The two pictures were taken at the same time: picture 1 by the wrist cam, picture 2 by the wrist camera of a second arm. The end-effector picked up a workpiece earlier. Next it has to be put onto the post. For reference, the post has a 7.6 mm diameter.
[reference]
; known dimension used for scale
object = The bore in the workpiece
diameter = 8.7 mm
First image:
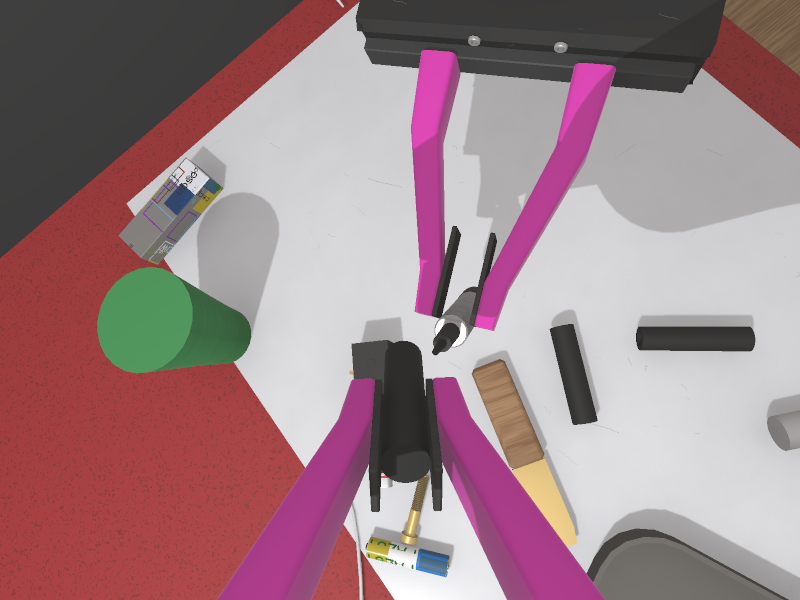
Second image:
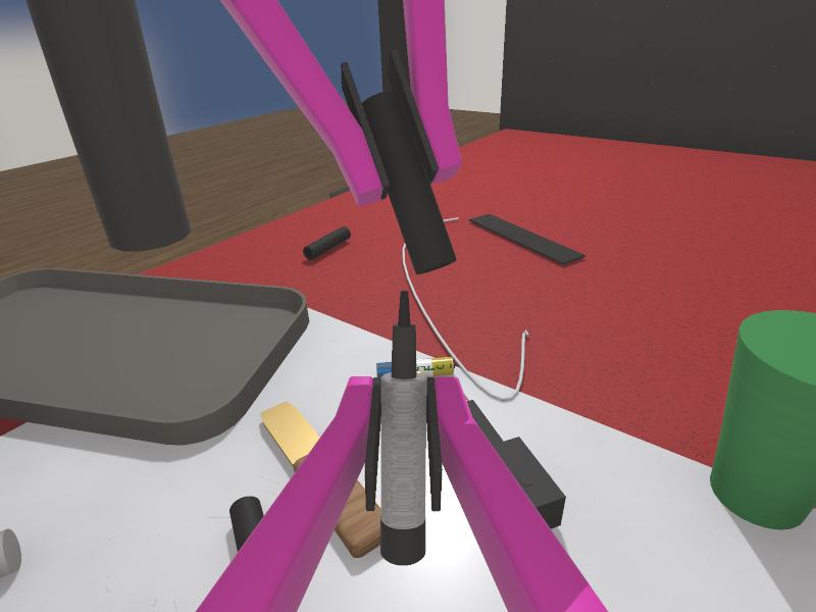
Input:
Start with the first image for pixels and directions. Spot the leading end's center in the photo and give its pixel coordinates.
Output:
(403, 356)
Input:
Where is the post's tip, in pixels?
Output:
(435, 352)
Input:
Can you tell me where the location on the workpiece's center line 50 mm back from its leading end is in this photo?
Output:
(405, 458)
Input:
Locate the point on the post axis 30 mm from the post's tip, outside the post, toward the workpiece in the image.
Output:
(410, 384)
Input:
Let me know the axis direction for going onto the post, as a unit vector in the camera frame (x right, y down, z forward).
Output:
[0.32, -0.23, 0.92]
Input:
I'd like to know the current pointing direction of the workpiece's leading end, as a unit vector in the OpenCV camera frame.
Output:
[0.00, -0.42, 0.91]
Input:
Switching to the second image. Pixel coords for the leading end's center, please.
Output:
(436, 267)
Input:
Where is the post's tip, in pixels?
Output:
(404, 291)
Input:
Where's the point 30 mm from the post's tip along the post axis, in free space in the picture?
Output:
(404, 186)
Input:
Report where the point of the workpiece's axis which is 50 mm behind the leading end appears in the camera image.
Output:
(381, 108)
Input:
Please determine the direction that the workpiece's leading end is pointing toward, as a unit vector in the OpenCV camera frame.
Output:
[0.33, 0.94, -0.04]
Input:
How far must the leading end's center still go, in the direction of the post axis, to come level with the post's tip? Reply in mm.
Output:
6.9 mm
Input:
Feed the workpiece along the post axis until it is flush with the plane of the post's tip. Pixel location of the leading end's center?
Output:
(436, 290)
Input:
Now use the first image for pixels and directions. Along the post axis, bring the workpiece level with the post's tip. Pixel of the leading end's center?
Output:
(409, 350)
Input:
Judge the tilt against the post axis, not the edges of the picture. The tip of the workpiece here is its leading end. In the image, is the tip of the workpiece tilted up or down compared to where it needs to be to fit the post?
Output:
up
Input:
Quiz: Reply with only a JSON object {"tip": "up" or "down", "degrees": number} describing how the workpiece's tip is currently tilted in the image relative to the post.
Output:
{"tip": "up", "degrees": 11}
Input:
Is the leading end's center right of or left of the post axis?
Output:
left
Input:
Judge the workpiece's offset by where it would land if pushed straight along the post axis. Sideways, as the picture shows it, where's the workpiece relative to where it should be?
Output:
Too far left
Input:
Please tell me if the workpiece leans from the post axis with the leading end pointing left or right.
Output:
left
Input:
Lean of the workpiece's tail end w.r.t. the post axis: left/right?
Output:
right
